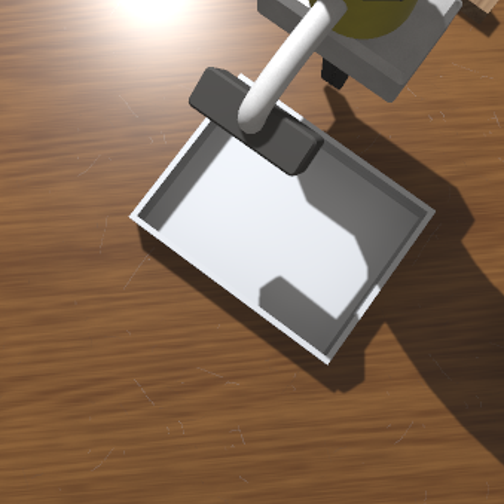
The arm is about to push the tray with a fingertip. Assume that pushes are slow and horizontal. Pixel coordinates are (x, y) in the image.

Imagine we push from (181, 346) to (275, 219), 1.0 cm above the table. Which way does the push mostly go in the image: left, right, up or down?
up

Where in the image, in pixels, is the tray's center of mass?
(281, 218)

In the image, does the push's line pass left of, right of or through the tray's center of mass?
Through it

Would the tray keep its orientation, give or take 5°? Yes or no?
Yes
